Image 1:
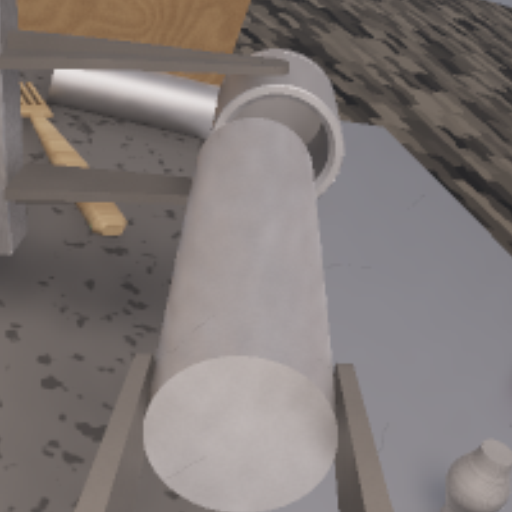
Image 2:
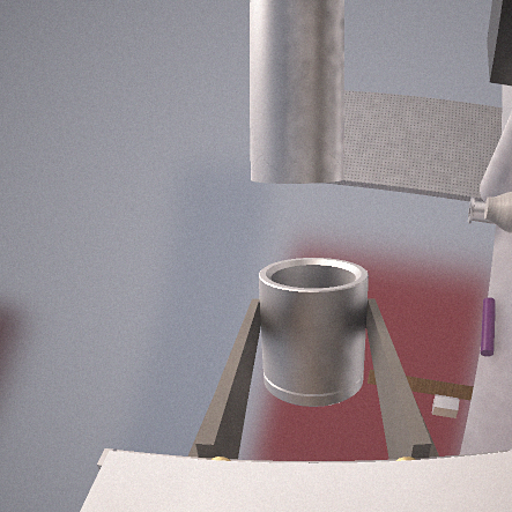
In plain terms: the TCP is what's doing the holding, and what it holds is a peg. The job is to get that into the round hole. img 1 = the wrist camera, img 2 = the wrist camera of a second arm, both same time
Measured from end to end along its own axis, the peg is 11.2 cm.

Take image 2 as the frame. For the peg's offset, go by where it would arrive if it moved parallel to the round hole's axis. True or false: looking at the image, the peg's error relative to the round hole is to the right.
False
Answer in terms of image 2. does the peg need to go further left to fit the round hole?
no
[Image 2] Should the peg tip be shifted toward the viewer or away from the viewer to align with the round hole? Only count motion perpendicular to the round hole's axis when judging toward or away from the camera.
Away
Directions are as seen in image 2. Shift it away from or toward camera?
Away
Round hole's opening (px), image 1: [276, 149]
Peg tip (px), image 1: [253, 173]
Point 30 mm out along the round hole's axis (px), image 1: [277, 188]
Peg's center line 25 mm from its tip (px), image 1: [251, 212]
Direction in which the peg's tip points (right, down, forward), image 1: [0.03, -0.51, 0.86]
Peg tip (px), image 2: [297, 178]
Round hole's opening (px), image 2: [313, 272]
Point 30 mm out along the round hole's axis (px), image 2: [313, 187]
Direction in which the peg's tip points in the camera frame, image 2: [0.00, 0.95, 0.32]
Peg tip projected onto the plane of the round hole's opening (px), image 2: [298, 277]
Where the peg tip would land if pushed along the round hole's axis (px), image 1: [256, 131]
